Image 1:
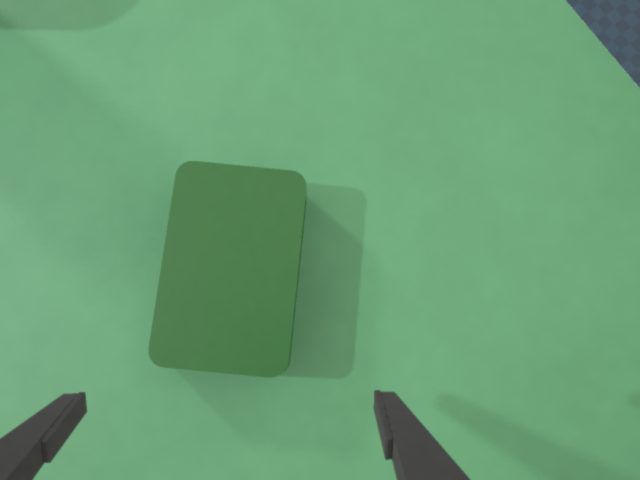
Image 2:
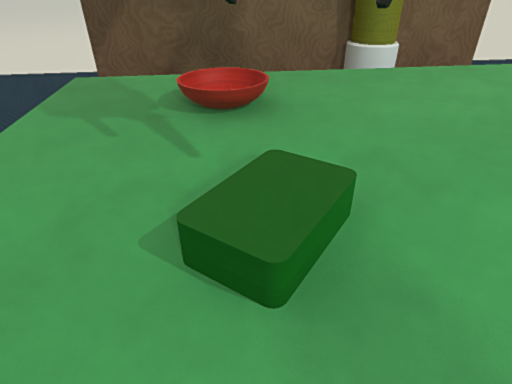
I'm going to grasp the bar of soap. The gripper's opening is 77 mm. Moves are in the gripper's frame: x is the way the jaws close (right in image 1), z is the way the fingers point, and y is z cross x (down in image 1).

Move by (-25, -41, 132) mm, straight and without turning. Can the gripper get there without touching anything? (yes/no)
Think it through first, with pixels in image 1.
Path of the gripper's tip: (231, 400) to (211, 184)
Height above the table: 108 mm to 6 mm
After 111 mm, a finger hits the bar of soap at (303, 218).
Answer: no

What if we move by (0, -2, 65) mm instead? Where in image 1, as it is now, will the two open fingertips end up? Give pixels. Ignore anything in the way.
(151, 309) and (353, 309)

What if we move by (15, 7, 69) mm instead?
(194, 327) and (389, 326)
